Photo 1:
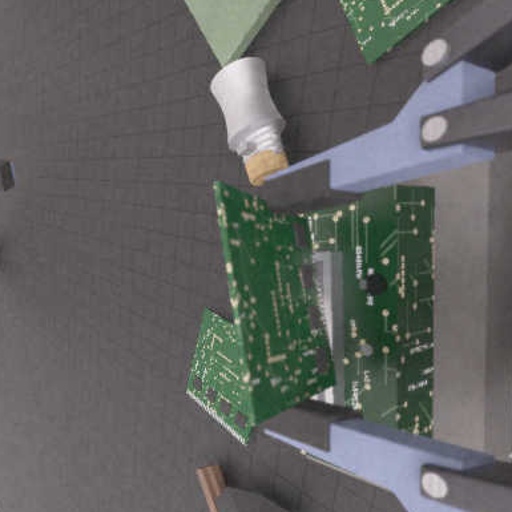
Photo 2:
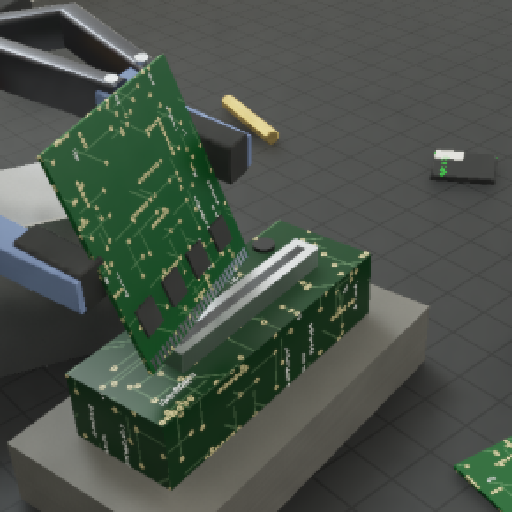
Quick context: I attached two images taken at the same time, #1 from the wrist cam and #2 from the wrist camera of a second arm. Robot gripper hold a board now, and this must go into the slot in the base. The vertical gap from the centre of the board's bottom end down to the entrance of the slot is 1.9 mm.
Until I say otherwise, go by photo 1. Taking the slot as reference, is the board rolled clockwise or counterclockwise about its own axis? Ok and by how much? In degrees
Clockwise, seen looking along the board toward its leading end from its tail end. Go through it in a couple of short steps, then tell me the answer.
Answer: Across its leading end, its midline runs from (307,222) to (334,381)
Matched to the slot, that would run from (323,219) to (317,380)
So it's rolled about 11° counterclockwise
Answer: counterclockwise, 11°

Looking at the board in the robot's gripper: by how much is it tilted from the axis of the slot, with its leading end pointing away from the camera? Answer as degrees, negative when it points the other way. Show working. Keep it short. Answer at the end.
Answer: If it were straight, the board would be seen about 35° from end-on
It's seen about 16° from end-on
Its tail end leans 35 - 16 = 19° towards the camera, so its leading end points away from the camera
Answer: 19

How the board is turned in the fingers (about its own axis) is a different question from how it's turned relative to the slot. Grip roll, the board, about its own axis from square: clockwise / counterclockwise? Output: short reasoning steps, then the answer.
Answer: Across its leading end, its midline runs from (307,222) to (334,381)
Square in the fingers, that would run from (320,220) to (320,380)
So it's rolled about 9° counterclockwise
Answer: counterclockwise

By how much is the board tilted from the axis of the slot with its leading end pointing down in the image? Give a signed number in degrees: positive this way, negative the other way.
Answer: 2

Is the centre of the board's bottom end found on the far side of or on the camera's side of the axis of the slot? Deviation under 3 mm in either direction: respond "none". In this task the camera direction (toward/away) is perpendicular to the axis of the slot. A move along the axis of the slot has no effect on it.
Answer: camera's side

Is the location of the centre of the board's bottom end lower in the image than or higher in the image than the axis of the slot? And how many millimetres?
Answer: higher, 15.4 mm

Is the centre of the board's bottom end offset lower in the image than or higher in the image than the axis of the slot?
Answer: higher

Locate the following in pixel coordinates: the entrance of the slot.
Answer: (320,344)

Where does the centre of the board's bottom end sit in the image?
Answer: (320,300)

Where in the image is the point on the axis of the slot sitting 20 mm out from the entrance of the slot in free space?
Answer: (284,353)

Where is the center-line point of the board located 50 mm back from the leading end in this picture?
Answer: (264,300)

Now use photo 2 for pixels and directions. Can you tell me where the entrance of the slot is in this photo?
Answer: (243,292)

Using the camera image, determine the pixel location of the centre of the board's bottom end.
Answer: (203,311)

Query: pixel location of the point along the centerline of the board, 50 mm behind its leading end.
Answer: (134,163)

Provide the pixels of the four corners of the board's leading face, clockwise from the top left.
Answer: (244,257), (248,257), (155,373), (151,373)

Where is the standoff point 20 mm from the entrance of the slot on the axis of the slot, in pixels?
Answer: (240,236)

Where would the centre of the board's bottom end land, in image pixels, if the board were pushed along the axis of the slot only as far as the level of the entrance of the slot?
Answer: (203,316)

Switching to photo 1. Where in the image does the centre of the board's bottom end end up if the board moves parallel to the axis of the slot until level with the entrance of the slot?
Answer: (323,300)

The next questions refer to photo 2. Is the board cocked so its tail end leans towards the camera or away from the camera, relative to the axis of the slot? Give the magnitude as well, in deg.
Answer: away, 7°

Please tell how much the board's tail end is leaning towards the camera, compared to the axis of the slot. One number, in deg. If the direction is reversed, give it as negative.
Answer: -7
